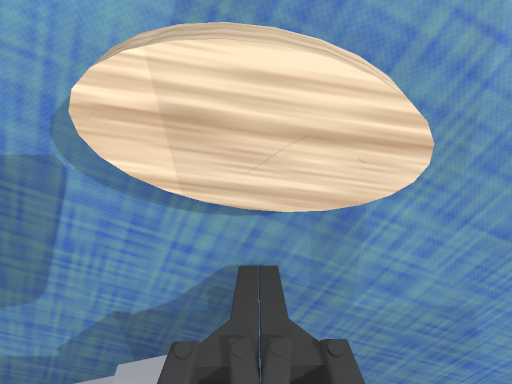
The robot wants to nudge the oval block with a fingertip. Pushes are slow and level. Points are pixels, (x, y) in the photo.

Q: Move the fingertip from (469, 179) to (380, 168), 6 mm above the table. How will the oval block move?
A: It slides along with almost no turn.
